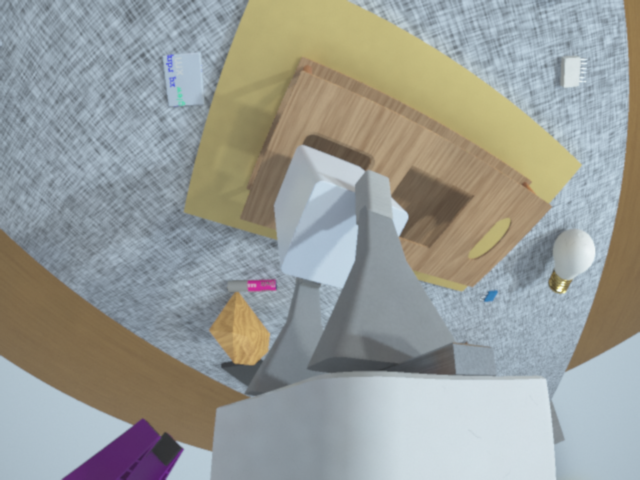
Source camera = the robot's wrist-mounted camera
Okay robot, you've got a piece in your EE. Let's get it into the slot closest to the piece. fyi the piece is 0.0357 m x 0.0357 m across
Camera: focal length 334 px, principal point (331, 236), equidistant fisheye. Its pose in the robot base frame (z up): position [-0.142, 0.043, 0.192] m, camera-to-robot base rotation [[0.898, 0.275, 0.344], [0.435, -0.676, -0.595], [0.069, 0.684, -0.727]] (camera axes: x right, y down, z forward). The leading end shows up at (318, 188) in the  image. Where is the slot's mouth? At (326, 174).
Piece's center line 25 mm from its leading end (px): (327, 206)
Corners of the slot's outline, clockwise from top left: (308, 132), (374, 159), (341, 210), (280, 190)
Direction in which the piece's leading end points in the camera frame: [-0.19, -0.45, 0.87]
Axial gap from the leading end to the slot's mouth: 16.3 mm
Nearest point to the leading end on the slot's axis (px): (328, 191)
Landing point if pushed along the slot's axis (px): (317, 171)
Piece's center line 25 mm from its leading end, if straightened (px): (320, 220)
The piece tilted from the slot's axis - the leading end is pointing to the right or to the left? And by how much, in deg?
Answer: 8° left
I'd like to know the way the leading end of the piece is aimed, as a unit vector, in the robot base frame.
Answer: [0.01, -0.30, -0.95]
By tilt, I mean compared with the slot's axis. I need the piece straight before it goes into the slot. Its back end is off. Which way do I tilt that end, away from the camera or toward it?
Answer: Away from the camera.
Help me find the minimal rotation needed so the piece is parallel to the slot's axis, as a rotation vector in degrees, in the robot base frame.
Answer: [18, 0, 0]
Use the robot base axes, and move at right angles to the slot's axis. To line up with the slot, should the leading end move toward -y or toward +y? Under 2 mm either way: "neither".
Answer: neither
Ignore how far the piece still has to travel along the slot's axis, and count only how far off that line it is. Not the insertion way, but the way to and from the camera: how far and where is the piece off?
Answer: 2.7 mm too close to the camera
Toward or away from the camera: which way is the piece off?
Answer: Toward the camera
